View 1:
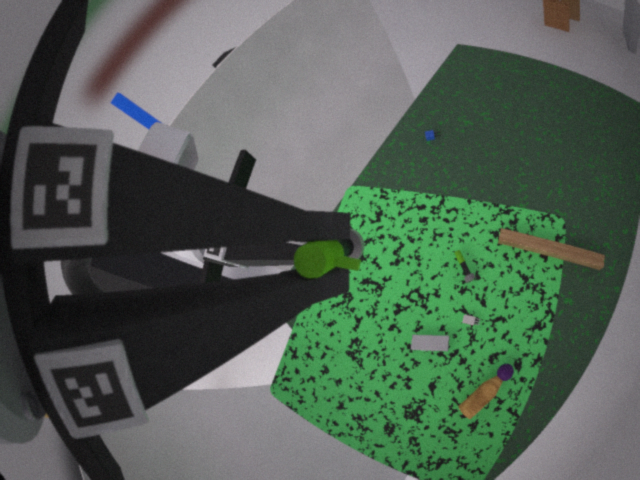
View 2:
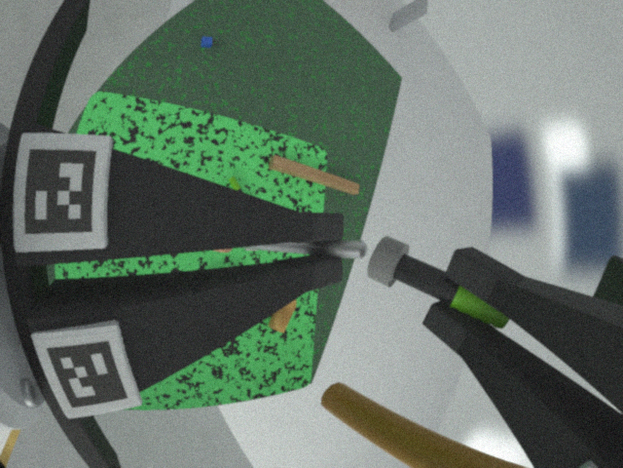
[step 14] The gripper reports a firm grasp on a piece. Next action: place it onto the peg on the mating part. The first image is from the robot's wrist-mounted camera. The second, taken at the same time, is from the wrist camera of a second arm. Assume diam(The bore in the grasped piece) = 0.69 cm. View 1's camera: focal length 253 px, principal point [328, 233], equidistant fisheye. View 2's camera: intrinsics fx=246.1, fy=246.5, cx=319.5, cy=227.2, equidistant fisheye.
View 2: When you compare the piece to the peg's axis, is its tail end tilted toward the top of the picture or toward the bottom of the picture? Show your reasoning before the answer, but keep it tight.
Leading end at [378, 256]
30 mm back along its center line: [458, 292]
If it were straight, that would be at [464, 261]
The difference has a component of 31.0 px toward the bottom of the picture
At about 3.1 px/mm, that's 31.0 / 3.1 = 10.0 mm
Its tail end leans asin(10.0 / 30) = 19° that way, so its leading end points toward the top of the picture
So: down
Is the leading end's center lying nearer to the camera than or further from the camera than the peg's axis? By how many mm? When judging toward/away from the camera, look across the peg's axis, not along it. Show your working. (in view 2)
Leading end at [378, 256], peg at [366, 249]
Gap along the axis ≈ 4.0 mm
Pushed straight on, it lands at [367, 256]
Its miss has a component of 1.6 px further from the camera
Scale that way ≈ 0.63 px/mm
Offset = 1.6 / 0.63 = 2.5 mm
So: 2.5 mm further
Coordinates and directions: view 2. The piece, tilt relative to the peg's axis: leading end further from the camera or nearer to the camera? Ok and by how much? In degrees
9° further
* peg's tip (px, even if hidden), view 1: [343, 240]
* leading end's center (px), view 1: [347, 245]
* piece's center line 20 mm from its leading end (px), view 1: [336, 250]
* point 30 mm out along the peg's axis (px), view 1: [345, 224]
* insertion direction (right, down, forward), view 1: [0.04, 0.23, 0.97]
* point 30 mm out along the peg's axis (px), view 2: [454, 254]
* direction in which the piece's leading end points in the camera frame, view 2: [-0.77, -0.35, 0.53]
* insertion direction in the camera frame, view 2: [-0.91, -0.03, 0.40]
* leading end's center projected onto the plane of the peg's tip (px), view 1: [347, 246]
